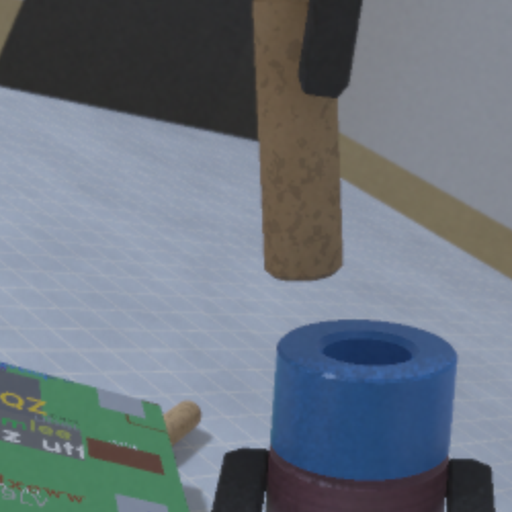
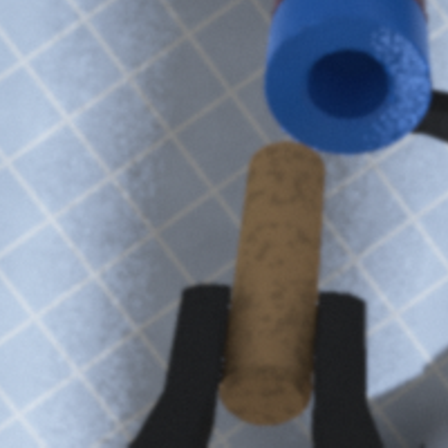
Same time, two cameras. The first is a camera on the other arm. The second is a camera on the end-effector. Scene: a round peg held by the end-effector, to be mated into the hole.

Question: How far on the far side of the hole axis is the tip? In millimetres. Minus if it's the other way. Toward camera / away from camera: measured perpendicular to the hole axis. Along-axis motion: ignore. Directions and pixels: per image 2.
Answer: 7
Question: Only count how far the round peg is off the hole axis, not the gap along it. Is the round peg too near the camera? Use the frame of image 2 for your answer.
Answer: No
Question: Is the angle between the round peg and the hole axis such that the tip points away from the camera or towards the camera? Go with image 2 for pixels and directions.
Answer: Towards
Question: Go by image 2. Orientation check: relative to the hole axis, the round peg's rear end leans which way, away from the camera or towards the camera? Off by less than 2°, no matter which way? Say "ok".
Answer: Away
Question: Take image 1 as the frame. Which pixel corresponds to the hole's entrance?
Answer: (367, 347)
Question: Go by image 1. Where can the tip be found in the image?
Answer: (304, 272)
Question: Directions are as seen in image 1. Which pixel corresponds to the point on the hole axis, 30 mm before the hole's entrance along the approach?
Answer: (386, 114)
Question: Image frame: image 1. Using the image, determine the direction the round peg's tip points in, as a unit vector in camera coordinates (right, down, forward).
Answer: [0.02, 0.99, 0.13]
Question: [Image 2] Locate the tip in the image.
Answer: (287, 165)
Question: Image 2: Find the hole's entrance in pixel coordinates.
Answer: (347, 88)
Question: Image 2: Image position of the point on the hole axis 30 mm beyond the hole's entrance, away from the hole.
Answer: (343, 237)
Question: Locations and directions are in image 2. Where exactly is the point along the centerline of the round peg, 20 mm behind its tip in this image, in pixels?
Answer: (276, 283)
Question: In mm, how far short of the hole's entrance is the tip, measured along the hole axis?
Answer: 8 mm
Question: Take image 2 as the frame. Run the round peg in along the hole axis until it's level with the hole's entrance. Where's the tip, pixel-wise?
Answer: (290, 130)
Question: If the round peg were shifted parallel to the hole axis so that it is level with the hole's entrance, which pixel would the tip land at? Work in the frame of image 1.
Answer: (300, 328)
